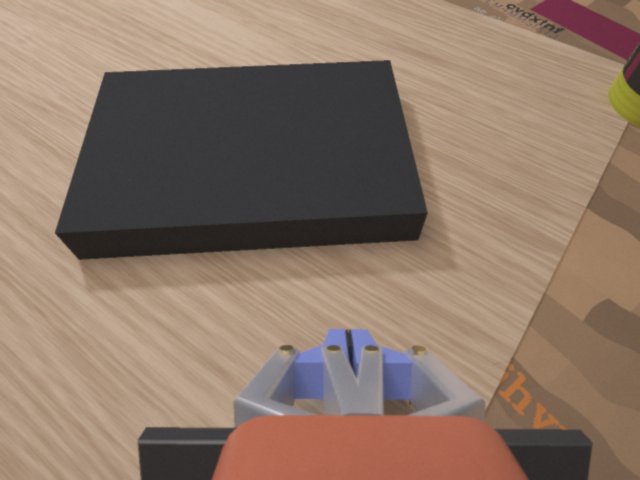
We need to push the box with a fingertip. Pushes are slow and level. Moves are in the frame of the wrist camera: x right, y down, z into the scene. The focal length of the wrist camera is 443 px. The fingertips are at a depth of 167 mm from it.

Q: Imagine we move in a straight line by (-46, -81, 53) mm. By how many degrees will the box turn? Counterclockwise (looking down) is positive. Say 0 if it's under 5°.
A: 0

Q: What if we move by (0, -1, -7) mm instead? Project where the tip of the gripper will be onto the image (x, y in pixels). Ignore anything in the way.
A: (349, 347)
